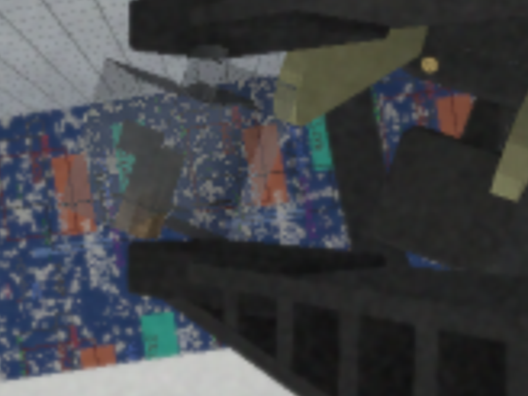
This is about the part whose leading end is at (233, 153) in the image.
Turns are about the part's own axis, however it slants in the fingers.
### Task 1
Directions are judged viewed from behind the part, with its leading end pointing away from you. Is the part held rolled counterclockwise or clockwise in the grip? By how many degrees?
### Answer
clockwise, 19 degrees
